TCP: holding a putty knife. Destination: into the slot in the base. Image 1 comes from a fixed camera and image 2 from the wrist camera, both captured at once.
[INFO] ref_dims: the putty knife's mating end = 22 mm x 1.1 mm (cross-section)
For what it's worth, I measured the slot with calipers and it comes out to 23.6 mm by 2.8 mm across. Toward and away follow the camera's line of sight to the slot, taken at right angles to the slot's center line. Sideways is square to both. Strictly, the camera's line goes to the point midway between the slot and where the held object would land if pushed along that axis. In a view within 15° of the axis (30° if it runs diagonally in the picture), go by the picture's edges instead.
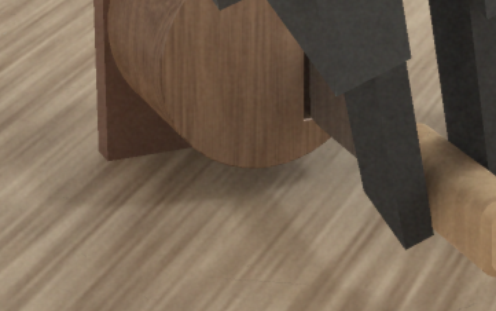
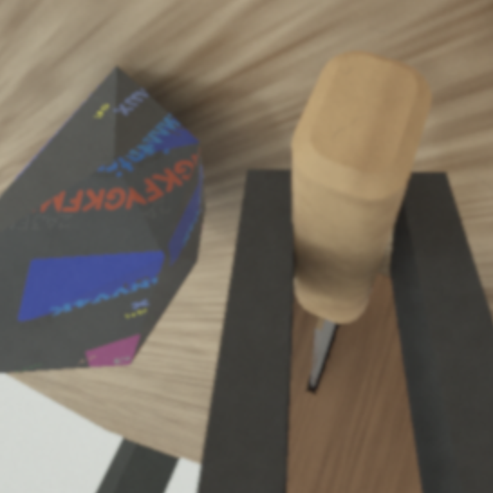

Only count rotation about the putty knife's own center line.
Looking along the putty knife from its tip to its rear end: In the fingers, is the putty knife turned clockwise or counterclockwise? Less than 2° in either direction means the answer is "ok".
counterclockwise
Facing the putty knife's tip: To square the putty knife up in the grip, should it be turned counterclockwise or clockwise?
clockwise
